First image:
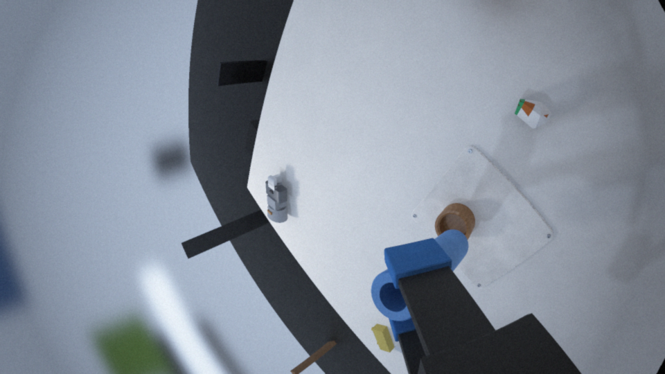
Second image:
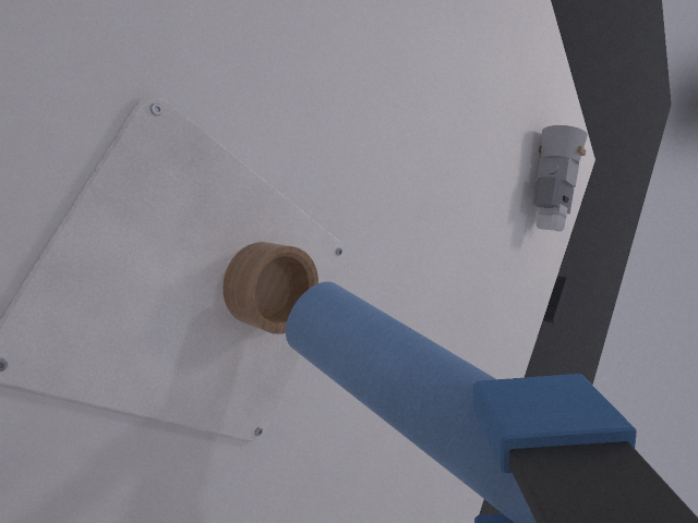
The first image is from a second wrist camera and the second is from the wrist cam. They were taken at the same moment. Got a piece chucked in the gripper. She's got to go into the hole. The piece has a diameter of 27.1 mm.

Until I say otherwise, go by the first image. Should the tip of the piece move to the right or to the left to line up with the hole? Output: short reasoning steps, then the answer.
Tip at (452, 245), hole at (452, 228)
Gap along the axis ≈ 29.8 mm
Pushed straight in, it lands at (462, 229)
Its miss has a component of 9.2 px to the right
Scale that way ≈ 1.05 px/mm
Offset = 9.2 / 1.05 = 8.8 mm
=> Left

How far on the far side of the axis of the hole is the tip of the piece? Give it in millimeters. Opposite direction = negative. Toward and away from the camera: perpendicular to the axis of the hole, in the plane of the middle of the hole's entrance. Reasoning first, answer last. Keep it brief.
The first image: tip at (452, 245), hole at (452, 228)
The second image: tip at (316, 316), hole at (285, 290)
Let g be the gap along the axis, d the offset away from the first image's camera, and s the offset to the right in the first image
s ≈ 8.8 mm
In the first image it looks 10.9 mm out along the axis: 0.54 g + 0.84 d - 0.03 s = 10.9
In the second image it looks 12.7 mm out along the axis: 0.65 g - 0.02 d - 0.76 s = 12.7
Solving: g = 29.7 mm, d = -5.8 mm
=> -5.8

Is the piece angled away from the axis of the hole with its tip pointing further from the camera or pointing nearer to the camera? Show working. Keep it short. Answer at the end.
If it were straight, the piece would be seen about 36° from end-on
It's seen about 22° from end-on
Its back end leans 36 - 22 = 14° nearer to the camera, so its tip points further from the camera
=> Further

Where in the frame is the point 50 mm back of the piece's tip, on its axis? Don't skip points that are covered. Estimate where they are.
(430, 266)

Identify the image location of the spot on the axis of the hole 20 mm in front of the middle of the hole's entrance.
(445, 239)

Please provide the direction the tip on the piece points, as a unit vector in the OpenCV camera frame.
[0.72, -0.04, 0.69]

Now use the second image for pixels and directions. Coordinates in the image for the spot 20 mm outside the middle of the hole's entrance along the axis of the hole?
(318, 299)

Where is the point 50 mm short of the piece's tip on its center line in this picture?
(432, 396)

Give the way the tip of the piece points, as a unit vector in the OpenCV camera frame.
[-0.70, -0.38, 0.60]

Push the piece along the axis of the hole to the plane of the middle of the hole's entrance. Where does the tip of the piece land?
(265, 301)

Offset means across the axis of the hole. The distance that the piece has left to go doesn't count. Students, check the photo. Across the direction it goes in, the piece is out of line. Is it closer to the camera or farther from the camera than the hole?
Closer

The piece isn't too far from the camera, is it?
No, it isn't.
